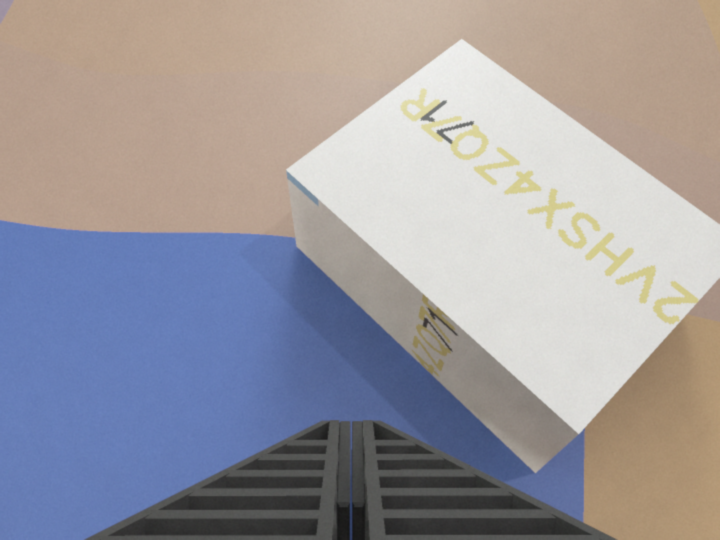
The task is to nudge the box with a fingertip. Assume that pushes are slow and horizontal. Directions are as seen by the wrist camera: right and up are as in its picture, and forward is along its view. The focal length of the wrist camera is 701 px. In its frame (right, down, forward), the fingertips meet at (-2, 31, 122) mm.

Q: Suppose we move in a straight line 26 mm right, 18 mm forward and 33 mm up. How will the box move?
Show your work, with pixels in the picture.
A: The push goes from (351, 449) to (484, 260).
In the picture, it goes mostly up.
The center of mass is at (496, 245). Projected to the push's height, it's at (495, 250).
The push's line passes through the center of mass.
Pushing up, through the center of mass, slides it with almost no turn.
Answer: It slides along with almost no turn.

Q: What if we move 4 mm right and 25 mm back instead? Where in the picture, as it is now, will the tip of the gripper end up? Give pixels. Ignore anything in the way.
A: (380, 495)

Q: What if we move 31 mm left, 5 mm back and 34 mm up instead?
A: (166, 255)
